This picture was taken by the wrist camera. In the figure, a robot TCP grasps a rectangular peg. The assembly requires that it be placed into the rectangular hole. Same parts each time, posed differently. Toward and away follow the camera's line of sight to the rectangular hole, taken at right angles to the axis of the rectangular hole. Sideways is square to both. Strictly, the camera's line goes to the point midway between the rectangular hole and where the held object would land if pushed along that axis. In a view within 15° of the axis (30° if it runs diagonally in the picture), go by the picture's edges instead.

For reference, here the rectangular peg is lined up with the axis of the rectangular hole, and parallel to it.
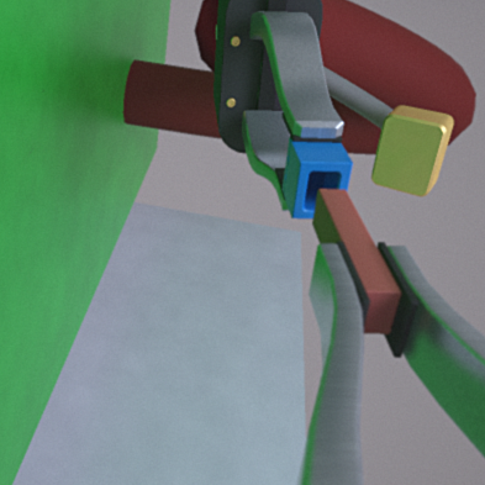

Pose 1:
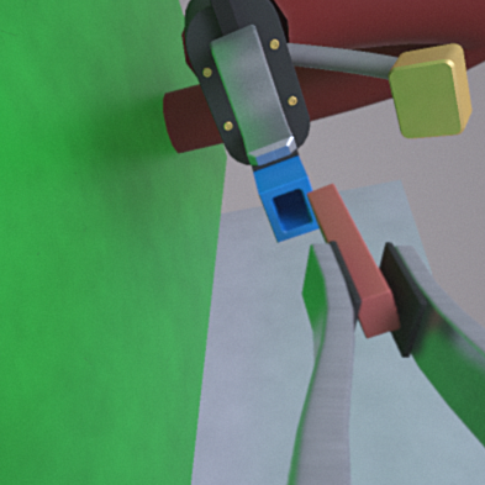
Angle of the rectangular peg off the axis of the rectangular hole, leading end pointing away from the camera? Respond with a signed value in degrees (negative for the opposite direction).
-2
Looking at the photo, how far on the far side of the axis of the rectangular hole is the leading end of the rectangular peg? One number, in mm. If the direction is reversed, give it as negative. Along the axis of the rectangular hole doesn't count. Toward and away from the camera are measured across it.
-5
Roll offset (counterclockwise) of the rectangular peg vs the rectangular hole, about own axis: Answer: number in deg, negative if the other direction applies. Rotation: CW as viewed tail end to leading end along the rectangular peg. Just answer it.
2
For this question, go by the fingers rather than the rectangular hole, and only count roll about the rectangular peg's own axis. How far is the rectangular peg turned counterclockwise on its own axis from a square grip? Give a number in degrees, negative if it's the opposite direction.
26
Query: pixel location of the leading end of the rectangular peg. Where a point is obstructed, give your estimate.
(325, 204)
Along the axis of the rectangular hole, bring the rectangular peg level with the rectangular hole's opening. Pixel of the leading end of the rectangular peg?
(318, 187)
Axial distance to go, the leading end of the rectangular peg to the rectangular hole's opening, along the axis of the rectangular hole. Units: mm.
12 mm
